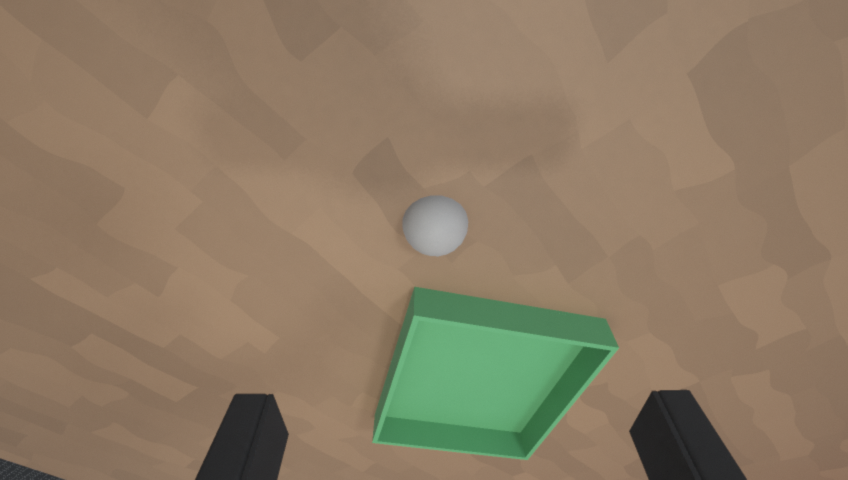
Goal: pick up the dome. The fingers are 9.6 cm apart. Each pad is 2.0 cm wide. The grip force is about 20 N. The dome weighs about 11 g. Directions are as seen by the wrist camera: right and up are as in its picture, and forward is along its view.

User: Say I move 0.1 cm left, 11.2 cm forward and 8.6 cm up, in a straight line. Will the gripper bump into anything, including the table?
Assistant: No.

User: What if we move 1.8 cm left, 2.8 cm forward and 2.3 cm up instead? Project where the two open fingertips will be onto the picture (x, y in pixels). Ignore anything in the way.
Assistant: [256, 311] and [542, 309]
